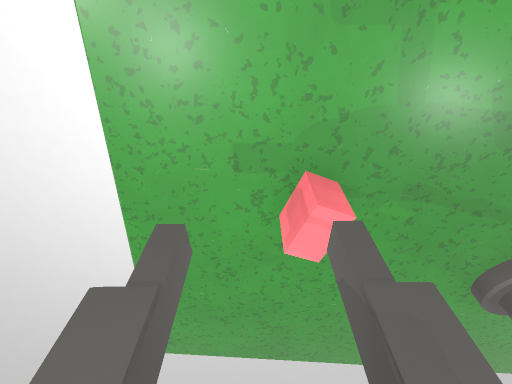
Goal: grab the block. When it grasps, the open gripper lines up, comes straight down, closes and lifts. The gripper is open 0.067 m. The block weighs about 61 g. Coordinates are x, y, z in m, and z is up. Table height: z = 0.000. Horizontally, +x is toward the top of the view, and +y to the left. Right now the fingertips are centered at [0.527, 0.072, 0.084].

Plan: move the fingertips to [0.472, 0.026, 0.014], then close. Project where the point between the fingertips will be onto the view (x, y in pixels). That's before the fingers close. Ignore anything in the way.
[311, 221]

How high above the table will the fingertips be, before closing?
0.014 m

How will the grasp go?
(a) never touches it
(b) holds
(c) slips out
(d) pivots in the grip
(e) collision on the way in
b
